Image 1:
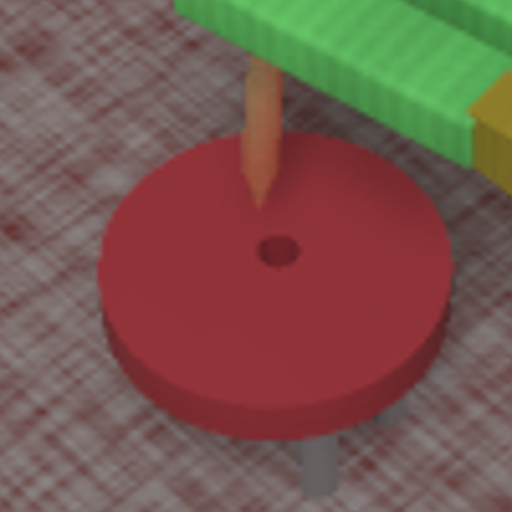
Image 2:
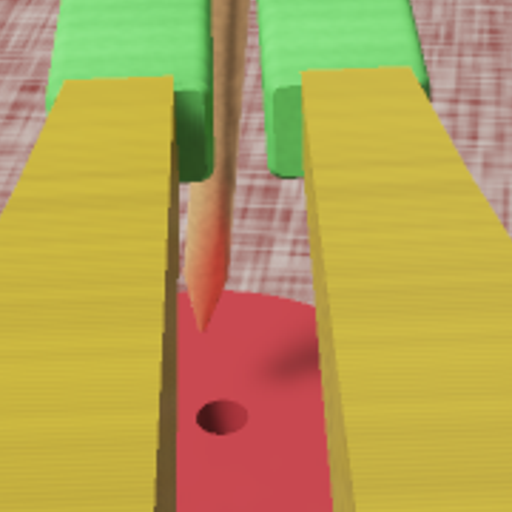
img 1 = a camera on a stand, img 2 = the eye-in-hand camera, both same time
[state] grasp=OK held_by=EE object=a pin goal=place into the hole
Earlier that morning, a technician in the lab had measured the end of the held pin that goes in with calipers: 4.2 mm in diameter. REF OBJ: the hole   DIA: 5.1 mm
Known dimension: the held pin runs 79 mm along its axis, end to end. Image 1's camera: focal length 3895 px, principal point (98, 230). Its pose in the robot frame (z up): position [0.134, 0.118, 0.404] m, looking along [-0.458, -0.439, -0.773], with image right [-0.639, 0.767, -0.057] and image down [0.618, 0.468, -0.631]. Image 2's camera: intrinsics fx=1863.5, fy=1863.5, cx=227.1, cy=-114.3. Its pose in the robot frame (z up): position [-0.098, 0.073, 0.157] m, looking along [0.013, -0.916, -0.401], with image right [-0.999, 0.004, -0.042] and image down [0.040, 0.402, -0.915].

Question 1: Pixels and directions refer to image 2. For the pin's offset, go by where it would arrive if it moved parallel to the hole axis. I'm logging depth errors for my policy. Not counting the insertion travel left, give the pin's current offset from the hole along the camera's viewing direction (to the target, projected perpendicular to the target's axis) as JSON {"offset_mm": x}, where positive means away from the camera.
{"offset_mm": 2}
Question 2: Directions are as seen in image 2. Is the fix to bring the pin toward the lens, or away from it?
Toward the lens, 2 mm.
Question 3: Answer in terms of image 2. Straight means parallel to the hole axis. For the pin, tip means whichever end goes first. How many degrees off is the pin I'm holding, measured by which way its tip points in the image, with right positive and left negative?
-6°
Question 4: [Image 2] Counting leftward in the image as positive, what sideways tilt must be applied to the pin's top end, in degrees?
6°
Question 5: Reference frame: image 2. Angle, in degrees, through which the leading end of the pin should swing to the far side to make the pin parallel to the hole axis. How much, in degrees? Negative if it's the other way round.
0
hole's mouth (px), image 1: (278, 251)
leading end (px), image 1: (258, 204)
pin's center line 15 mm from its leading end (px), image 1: (263, 114)
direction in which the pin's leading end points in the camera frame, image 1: [-0.01, 0.70, 0.72]
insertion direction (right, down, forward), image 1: [0.06, 0.63, 0.77]
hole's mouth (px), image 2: (222, 417)
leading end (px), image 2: (202, 329)
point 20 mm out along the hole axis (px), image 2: (212, 242)
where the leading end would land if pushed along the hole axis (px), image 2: (206, 406)
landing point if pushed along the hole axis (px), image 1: (260, 252)
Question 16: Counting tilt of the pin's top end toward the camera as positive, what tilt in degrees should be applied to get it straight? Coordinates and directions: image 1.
5°
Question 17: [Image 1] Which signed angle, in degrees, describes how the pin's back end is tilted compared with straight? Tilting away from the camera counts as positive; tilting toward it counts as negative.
+5°
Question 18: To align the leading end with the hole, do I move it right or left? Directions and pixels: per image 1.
right
